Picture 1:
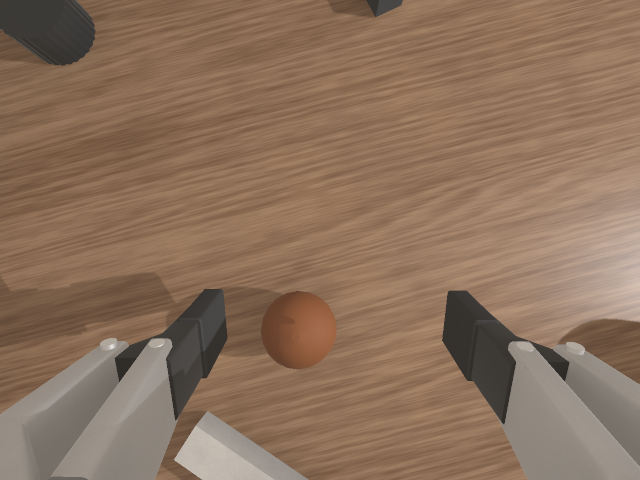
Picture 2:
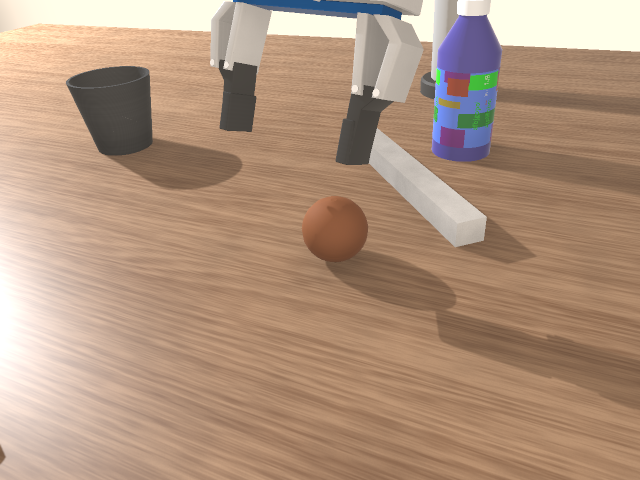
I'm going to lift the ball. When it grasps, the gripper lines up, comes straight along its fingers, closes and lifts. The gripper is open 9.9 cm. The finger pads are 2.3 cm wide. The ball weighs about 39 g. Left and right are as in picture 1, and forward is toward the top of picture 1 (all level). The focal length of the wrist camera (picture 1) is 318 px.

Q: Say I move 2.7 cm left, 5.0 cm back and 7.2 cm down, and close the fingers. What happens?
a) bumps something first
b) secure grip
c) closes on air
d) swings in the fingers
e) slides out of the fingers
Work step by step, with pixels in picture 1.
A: Open fingertips: [217, 374] and [365, 376]
Their height above the table: 2.2 cm
Way in: clear.
The fingers overlap it by 0.9 cm from their tips.
They meet a corner or a slope.
That's too steep for friction to hold.
Answer: e

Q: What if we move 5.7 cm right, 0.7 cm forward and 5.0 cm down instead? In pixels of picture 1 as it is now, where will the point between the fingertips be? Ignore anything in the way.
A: [426, 290]

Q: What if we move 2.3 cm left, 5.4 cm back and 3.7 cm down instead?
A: [291, 403]
